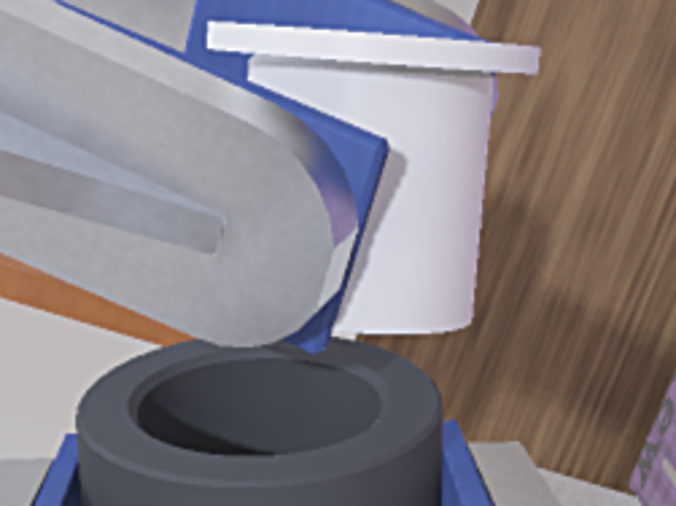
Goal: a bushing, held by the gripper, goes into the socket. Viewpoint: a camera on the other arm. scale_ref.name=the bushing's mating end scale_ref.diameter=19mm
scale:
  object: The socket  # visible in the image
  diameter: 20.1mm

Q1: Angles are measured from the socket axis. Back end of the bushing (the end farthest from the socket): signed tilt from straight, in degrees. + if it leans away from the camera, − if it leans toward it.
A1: 10.5°
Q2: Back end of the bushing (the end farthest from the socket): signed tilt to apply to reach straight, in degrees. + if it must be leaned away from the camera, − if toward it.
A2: -10.5°
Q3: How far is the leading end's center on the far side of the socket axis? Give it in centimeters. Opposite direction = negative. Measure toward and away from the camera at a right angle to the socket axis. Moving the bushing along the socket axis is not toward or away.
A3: -0.1
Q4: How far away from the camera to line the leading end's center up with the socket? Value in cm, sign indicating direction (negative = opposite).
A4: 0.1
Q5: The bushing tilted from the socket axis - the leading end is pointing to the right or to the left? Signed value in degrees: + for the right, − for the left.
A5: -5.7
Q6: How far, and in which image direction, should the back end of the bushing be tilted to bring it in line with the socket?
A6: 5.7° to the left
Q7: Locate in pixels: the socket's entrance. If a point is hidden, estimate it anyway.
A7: [259, 397]
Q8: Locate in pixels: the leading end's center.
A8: [352, 309]
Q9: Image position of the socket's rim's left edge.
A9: [137, 400]
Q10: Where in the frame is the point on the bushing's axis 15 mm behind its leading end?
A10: [367, 121]
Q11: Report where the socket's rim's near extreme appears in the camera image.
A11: [257, 452]
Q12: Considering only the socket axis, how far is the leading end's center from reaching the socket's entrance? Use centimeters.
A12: 0.8 cm
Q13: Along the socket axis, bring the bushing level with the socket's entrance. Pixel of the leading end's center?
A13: [353, 400]
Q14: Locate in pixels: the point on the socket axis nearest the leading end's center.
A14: [256, 306]
